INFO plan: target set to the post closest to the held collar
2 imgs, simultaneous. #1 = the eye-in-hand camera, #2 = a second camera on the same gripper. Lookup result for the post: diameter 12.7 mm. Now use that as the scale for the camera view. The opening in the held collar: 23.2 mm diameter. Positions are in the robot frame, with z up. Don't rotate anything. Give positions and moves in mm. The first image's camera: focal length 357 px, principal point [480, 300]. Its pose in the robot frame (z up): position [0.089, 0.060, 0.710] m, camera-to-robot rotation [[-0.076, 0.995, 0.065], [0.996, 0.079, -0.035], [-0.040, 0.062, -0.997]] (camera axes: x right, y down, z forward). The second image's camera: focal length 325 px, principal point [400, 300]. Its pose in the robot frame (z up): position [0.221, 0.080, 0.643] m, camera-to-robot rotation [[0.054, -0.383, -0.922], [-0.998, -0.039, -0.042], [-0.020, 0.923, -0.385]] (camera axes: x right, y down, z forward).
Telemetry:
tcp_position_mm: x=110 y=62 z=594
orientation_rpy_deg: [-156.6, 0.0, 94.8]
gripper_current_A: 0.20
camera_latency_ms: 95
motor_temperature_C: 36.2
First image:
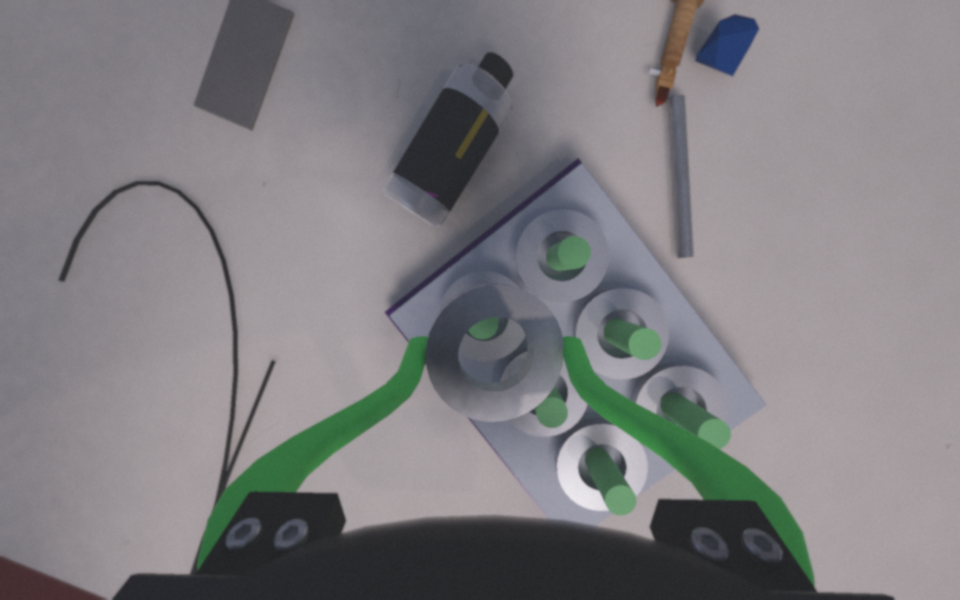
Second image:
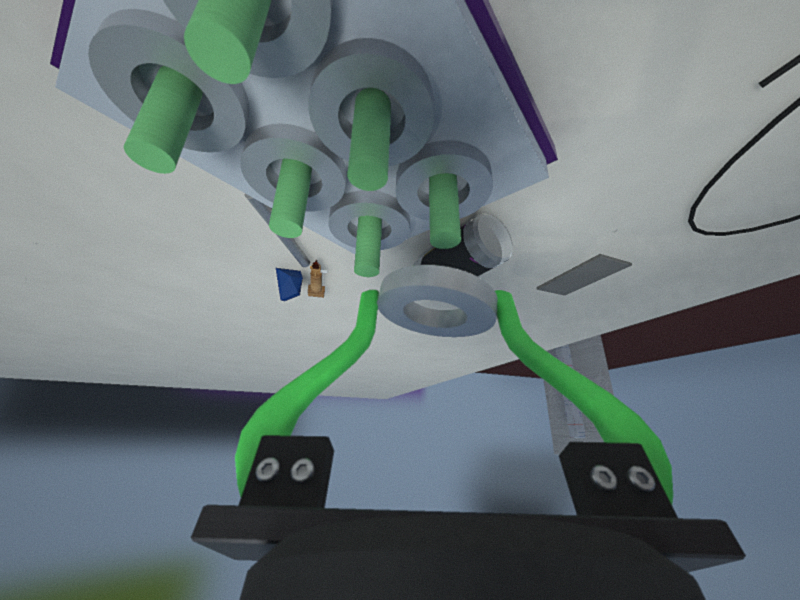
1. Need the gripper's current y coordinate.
62
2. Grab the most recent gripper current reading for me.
0.20 A
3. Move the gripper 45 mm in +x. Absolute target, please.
x=155 y=62 z=594
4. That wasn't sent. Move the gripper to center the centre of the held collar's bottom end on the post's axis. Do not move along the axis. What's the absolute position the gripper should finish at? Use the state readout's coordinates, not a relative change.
x=106 y=57 z=594
